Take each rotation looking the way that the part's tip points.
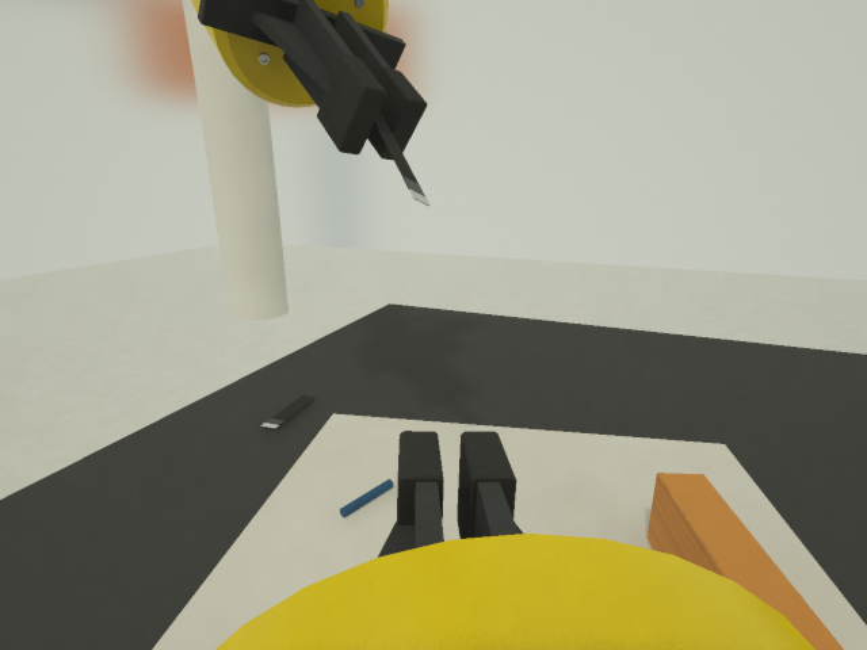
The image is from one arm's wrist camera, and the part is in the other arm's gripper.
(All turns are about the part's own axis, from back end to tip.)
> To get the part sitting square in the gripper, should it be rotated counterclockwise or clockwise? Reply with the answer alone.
clockwise
